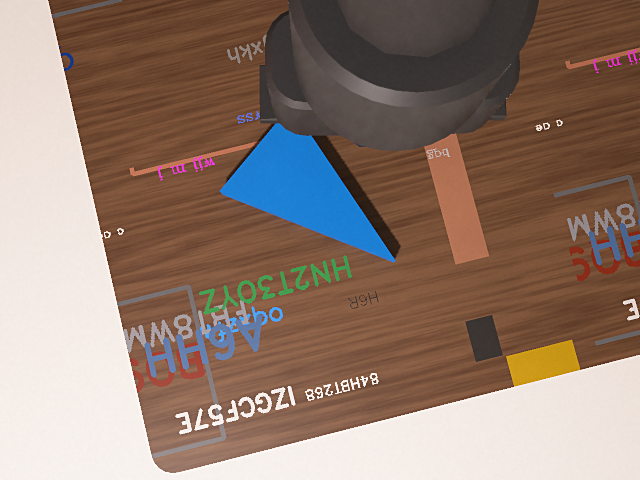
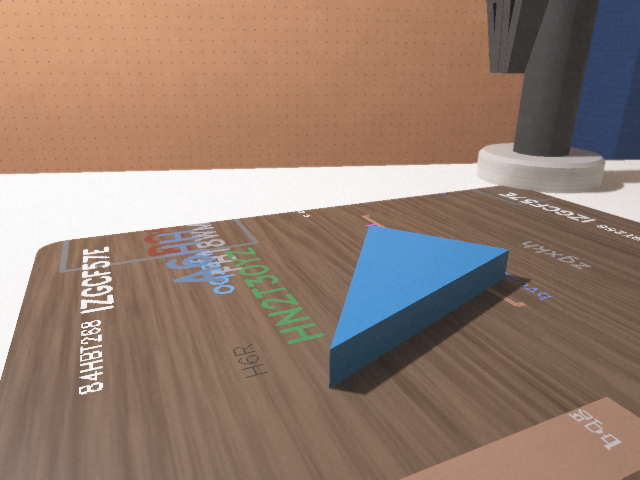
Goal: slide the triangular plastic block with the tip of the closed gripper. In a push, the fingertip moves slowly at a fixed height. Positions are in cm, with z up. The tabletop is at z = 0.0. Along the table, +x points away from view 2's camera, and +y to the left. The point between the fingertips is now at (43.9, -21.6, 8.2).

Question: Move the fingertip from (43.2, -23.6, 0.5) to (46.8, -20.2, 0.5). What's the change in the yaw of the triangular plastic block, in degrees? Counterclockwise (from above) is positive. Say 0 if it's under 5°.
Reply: 0
